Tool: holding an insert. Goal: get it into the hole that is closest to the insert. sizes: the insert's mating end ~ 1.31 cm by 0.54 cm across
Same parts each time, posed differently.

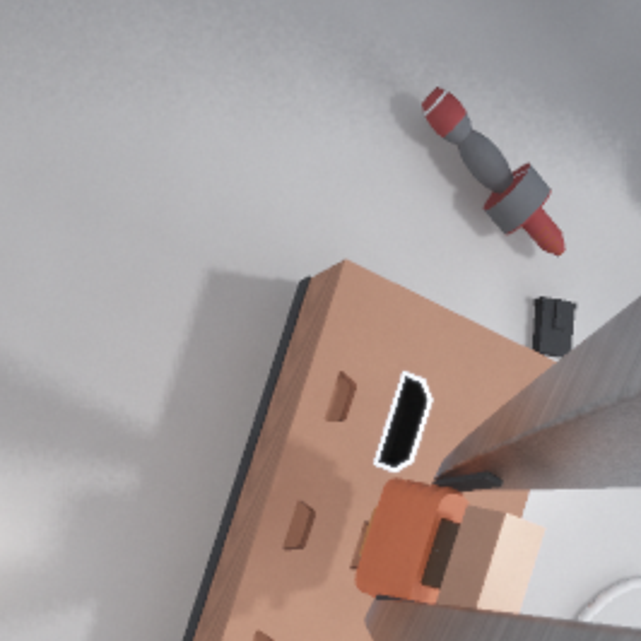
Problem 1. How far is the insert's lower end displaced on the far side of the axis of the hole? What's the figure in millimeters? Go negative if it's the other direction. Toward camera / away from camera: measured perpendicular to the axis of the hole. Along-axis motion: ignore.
-3.6
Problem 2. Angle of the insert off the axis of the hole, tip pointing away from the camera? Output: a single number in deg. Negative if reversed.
-7.1
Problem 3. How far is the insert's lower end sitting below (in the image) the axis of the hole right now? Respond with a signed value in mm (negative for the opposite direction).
-4.1
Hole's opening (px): (366, 547)

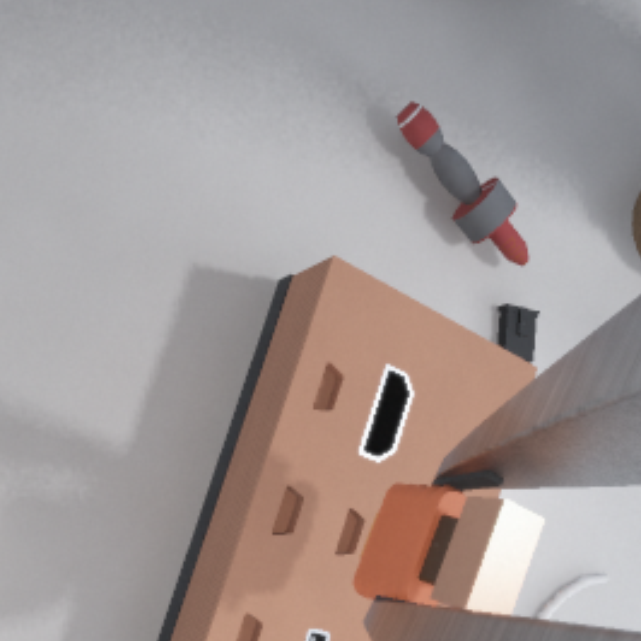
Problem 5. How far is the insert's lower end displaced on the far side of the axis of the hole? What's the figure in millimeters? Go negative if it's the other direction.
-2.3
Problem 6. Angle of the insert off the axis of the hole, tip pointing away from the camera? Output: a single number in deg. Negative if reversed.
0.0
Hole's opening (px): (351, 533)

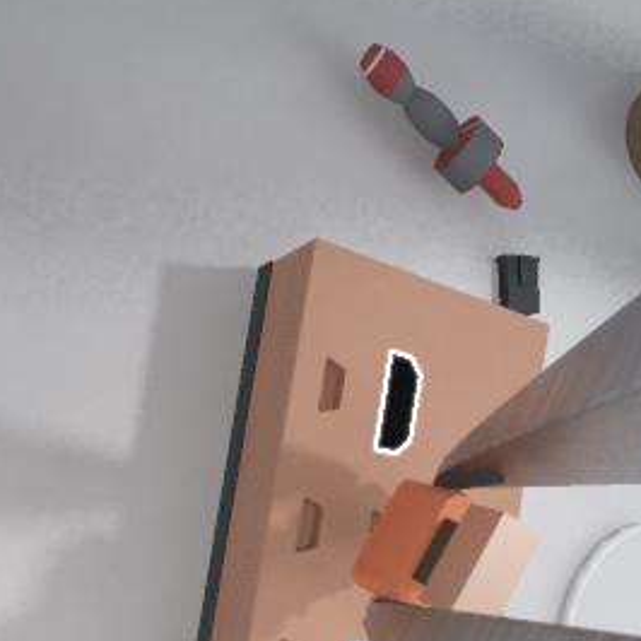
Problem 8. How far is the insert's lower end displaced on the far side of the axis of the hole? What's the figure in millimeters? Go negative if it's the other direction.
-0.6
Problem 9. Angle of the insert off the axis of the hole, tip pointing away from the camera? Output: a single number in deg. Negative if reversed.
2.9
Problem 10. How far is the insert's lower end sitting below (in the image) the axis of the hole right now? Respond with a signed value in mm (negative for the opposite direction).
-1.6
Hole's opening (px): (377, 536)

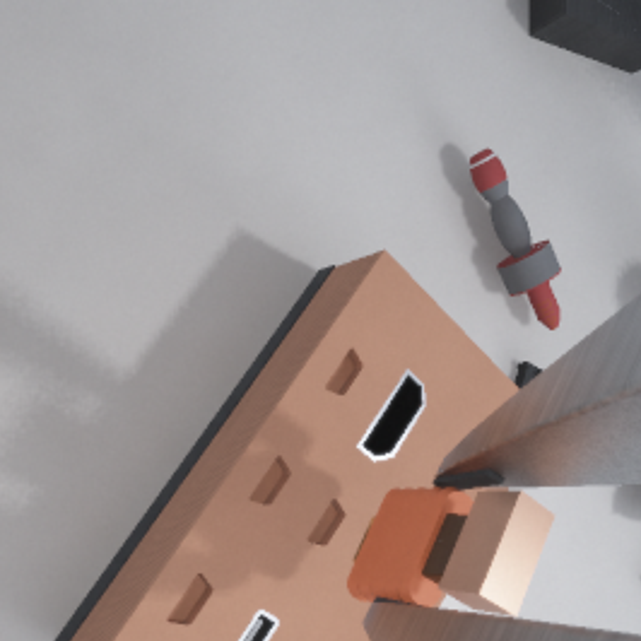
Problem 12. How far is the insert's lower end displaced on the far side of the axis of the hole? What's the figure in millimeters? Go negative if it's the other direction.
5.2
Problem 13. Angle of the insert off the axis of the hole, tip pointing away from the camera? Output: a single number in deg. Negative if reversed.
-1.6
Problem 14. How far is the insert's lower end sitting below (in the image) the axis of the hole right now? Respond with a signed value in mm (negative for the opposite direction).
2.4
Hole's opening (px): (328, 524)

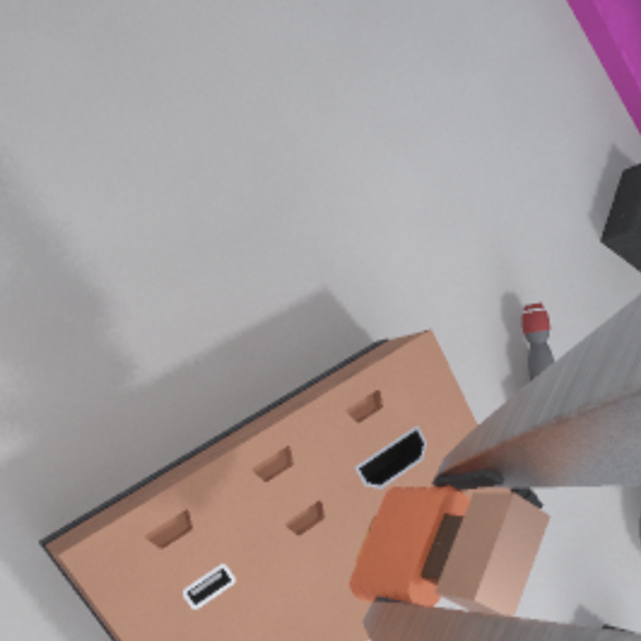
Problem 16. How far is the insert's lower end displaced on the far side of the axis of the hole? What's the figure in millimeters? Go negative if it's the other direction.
-0.9
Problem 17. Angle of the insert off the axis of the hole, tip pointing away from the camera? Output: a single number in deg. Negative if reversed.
-2.6
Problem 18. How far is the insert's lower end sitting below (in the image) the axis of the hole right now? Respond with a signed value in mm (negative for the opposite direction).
3.1
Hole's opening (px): (307, 519)
